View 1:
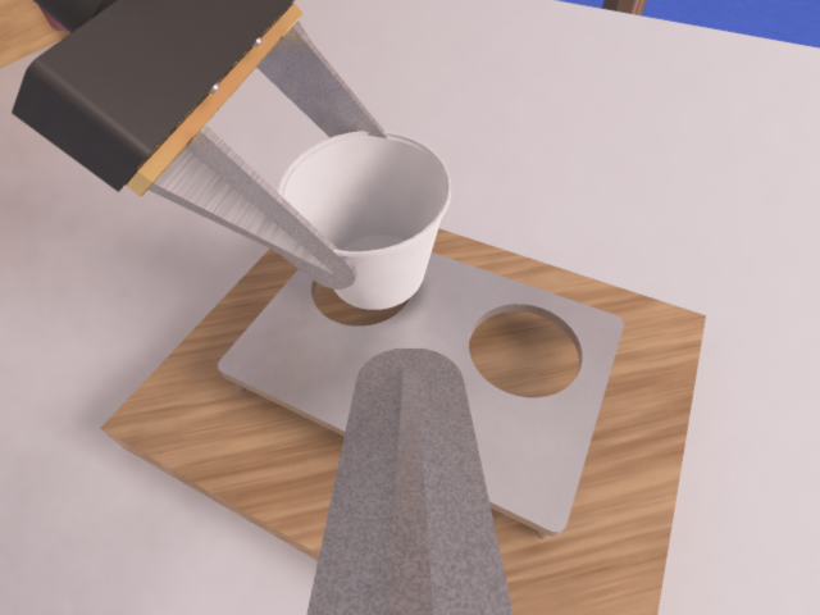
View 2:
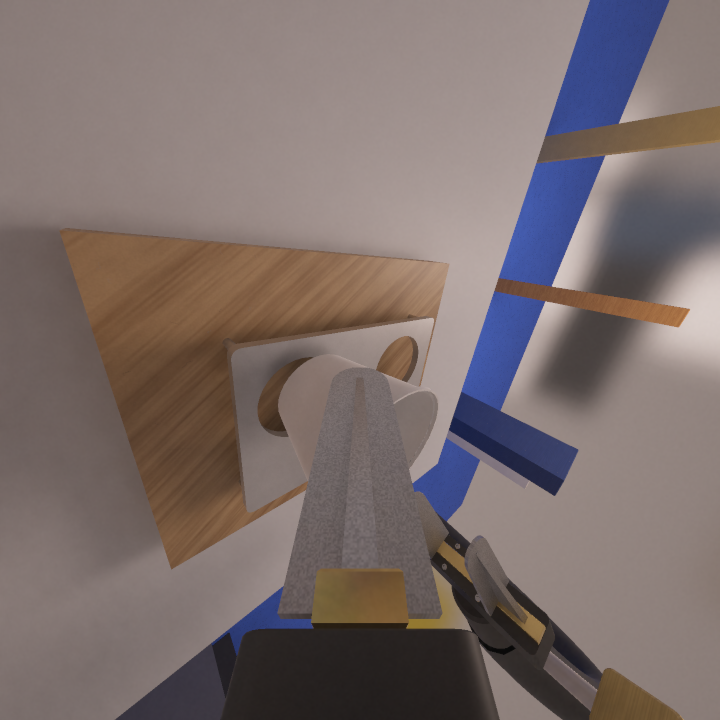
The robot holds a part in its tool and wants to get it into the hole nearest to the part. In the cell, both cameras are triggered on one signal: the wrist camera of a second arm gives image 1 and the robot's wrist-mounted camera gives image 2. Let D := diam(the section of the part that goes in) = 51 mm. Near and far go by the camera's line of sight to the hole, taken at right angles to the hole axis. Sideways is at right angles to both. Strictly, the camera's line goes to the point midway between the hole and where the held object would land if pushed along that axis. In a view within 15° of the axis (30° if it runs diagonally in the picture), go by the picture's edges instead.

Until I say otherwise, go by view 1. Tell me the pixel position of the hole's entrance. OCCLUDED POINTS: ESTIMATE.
(362, 285)
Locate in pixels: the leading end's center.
(377, 270)
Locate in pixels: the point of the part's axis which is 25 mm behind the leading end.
(372, 239)
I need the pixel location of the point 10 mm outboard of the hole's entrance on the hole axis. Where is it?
(360, 273)
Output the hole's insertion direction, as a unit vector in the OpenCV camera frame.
[0.01, 0.62, 0.78]
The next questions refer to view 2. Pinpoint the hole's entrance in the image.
(301, 398)
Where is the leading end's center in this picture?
(317, 391)
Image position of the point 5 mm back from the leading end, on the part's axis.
(322, 396)
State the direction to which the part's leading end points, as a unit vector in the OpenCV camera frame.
[-0.65, -0.45, 0.61]
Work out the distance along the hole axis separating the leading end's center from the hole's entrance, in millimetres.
8.2 mm
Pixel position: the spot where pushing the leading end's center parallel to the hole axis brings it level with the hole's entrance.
(310, 385)
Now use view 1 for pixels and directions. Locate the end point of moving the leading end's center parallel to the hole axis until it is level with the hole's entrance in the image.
(378, 280)
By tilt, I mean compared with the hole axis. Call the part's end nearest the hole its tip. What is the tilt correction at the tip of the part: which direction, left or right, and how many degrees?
Left, 2°
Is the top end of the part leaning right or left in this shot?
Left.
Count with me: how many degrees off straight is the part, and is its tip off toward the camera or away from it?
5 degrees, away from the camera.
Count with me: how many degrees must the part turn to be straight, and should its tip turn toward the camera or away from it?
5 degrees, toward the camera.
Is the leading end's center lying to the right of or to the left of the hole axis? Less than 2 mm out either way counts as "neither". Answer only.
right
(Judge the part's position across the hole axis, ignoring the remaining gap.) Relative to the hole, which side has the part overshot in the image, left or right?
Right
